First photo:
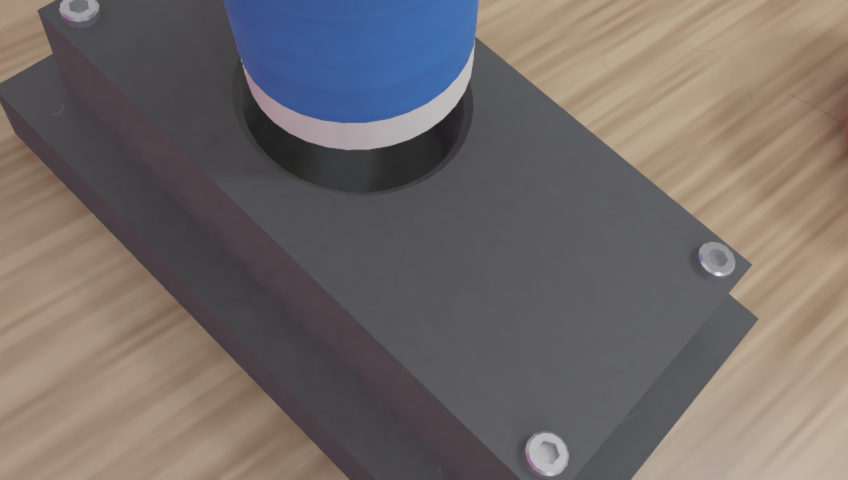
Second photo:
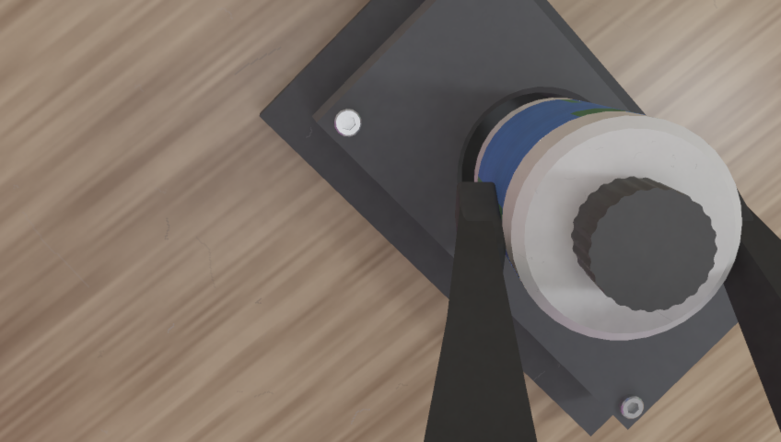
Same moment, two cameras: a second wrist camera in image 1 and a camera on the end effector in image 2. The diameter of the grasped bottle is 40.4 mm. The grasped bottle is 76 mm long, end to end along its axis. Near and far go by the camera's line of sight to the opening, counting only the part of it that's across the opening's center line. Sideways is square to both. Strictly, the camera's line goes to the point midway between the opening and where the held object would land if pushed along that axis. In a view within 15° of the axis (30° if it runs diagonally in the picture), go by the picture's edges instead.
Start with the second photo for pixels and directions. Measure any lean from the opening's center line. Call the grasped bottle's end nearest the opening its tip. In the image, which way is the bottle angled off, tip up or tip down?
Tip up

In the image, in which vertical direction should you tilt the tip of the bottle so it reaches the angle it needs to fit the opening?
Down

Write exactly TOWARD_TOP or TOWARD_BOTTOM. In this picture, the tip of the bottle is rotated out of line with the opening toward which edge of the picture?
TOWARD_TOP

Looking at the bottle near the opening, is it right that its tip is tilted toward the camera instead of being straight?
No

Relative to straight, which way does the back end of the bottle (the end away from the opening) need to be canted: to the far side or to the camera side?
Far side

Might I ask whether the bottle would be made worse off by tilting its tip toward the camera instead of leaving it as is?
No
